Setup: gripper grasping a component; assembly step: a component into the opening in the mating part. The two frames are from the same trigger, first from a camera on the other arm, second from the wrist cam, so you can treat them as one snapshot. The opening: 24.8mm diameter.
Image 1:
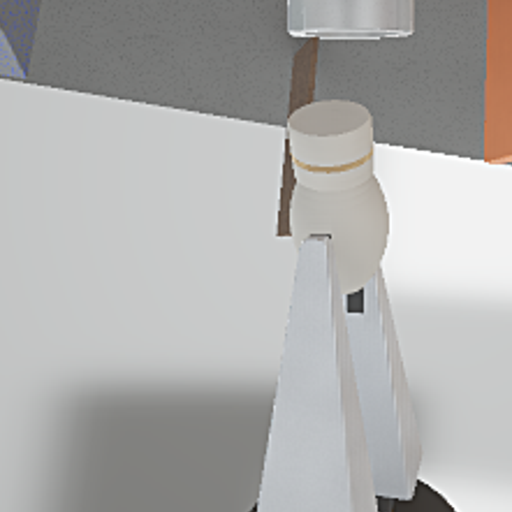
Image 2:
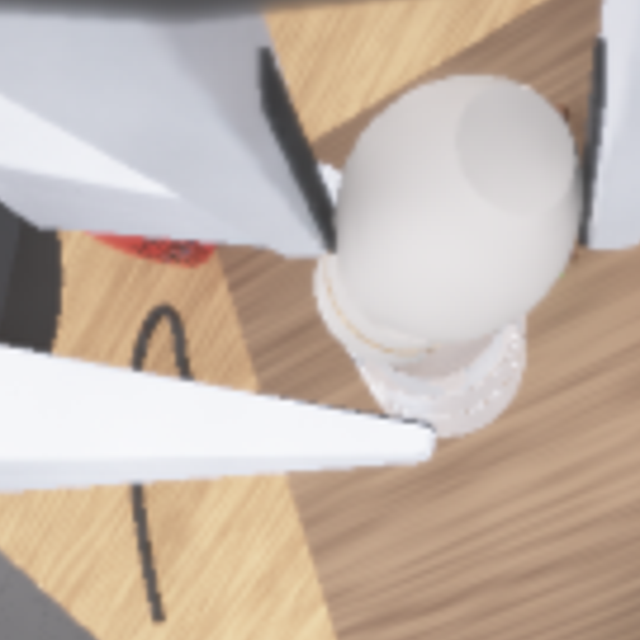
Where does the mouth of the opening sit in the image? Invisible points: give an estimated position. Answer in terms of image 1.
[351, 34]
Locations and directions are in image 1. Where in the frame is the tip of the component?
[329, 117]
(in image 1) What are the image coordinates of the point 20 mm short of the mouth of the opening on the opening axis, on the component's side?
[352, 112]
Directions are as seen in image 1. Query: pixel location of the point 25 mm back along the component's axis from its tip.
[337, 197]
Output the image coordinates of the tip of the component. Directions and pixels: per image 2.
[385, 294]
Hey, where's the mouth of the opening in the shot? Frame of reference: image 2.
[429, 306]
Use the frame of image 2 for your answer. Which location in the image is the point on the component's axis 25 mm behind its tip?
[433, 242]
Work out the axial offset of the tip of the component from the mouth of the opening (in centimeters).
2.08 cm
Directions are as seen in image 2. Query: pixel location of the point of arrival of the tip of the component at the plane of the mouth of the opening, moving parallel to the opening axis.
[401, 335]
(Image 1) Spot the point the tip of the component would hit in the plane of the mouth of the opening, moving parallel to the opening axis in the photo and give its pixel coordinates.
[327, 33]
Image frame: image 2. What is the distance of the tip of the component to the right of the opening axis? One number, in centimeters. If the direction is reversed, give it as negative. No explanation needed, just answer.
-0.61
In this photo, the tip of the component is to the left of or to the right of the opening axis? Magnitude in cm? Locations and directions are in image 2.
left, 0.61 cm
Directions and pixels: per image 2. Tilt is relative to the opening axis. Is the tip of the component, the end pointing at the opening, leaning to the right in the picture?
No
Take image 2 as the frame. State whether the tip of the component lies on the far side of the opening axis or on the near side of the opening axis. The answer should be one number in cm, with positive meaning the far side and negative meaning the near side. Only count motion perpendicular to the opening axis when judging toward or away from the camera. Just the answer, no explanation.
-0.32
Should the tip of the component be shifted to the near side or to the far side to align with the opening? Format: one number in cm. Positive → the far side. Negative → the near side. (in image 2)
0.32
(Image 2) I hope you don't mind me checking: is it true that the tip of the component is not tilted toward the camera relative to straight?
Yes
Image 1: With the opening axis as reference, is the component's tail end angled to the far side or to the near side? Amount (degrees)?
far side, 22°
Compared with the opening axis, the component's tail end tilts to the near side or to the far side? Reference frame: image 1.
far side
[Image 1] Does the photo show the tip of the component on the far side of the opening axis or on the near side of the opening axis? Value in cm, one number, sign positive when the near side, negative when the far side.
0.33
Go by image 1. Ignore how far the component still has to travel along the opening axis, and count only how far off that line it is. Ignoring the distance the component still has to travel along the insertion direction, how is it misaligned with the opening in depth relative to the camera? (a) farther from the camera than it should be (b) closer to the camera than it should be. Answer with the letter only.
b
